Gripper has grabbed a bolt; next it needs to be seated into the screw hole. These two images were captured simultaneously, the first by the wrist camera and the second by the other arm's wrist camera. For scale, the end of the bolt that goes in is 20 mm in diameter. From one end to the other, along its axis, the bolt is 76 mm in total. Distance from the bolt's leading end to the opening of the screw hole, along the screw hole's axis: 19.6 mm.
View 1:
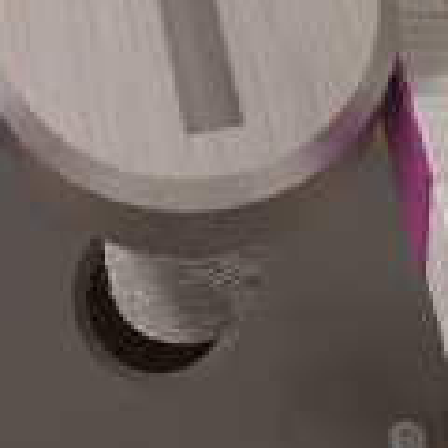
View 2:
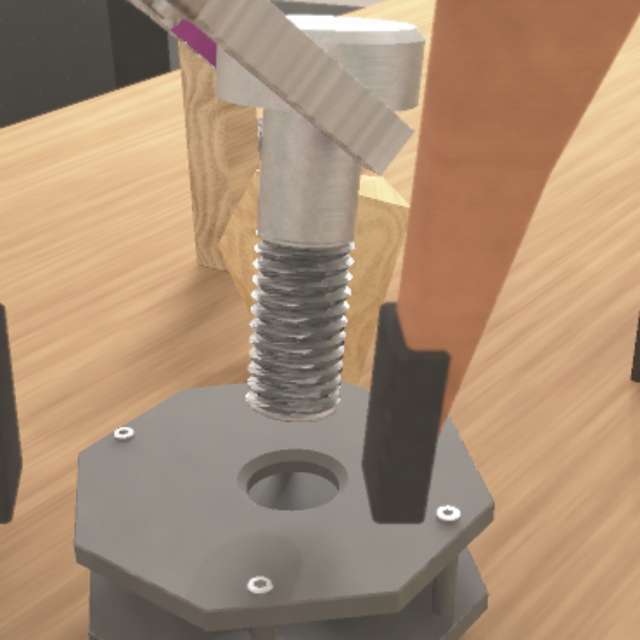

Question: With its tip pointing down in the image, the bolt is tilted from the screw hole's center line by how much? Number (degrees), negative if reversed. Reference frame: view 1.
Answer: 8.2
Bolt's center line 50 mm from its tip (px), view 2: (310, 165)
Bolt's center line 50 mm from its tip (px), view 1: (184, 113)
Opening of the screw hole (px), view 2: (292, 478)
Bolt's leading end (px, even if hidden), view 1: (183, 270)
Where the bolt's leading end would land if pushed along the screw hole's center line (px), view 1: (171, 294)
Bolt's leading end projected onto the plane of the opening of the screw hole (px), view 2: (295, 482)
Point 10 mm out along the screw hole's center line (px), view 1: (164, 283)
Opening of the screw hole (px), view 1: (159, 294)
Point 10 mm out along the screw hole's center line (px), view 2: (290, 439)

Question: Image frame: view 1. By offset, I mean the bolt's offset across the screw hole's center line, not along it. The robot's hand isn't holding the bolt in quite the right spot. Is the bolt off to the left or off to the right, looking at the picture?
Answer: It's off to the right.
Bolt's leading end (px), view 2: (292, 405)
